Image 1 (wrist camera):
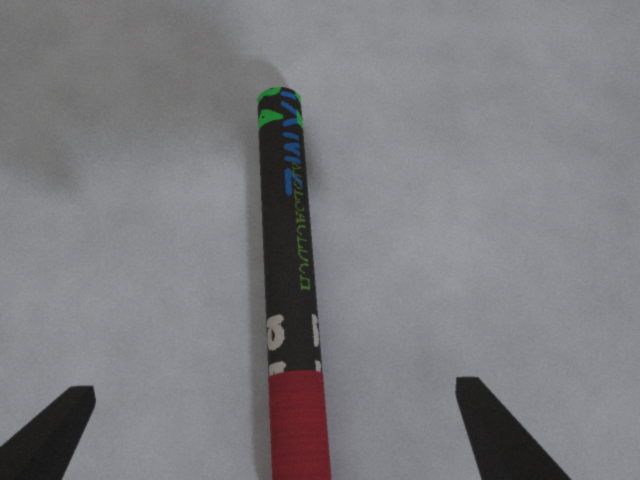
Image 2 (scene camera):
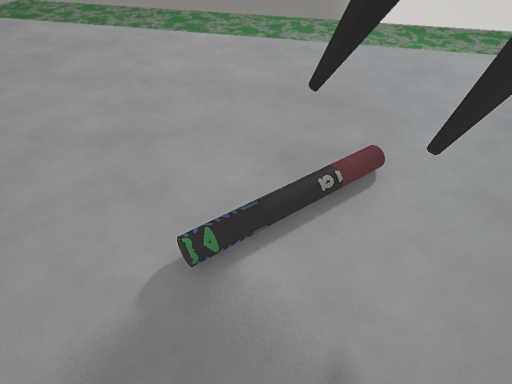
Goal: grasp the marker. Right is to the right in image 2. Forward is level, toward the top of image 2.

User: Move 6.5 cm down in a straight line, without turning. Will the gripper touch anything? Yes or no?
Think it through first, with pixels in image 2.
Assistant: Path of the gripper's tip: (362, 115) to (340, 204)
Height above the table: 4.8 cm to -1.7 cm
After 4.7 cm, a finger hits the table at (398, 222).
Answer: Yes
